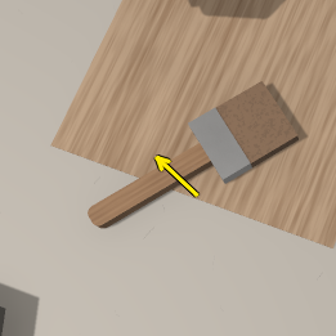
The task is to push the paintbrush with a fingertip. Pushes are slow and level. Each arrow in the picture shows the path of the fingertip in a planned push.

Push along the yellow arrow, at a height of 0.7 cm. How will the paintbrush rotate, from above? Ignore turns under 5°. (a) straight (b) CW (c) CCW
b
